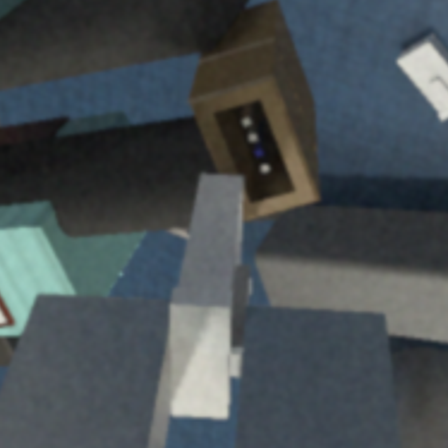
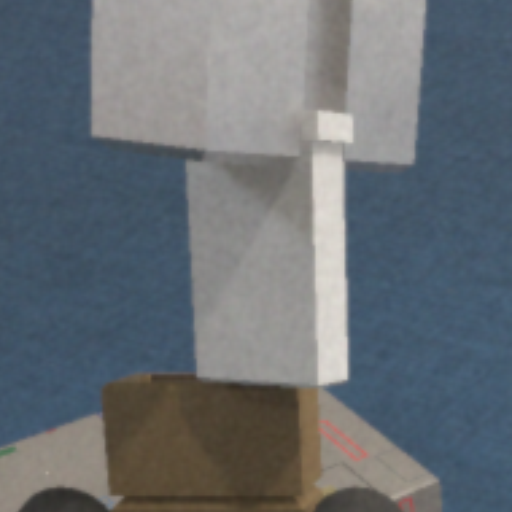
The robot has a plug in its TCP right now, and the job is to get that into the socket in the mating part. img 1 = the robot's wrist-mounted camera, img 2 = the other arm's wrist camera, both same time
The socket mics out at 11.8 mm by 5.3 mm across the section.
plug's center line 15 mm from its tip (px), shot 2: (265, 184)
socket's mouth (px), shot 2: (212, 378)
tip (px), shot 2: (272, 382)
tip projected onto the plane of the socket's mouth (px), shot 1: (221, 214)
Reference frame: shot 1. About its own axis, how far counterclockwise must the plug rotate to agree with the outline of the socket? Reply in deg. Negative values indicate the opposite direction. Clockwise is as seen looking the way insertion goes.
21.1
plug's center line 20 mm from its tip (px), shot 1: (200, 362)
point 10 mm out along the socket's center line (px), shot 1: (250, 209)
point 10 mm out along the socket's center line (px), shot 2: (204, 254)
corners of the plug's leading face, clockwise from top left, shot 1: (201, 172), (243, 174), (241, 257), (200, 255)
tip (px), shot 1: (221, 216)
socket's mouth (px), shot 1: (255, 152)
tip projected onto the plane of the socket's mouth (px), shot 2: (272, 385)
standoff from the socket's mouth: 0 mm
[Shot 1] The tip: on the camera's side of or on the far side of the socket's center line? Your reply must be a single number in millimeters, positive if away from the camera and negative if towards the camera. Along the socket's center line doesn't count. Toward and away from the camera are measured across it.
8
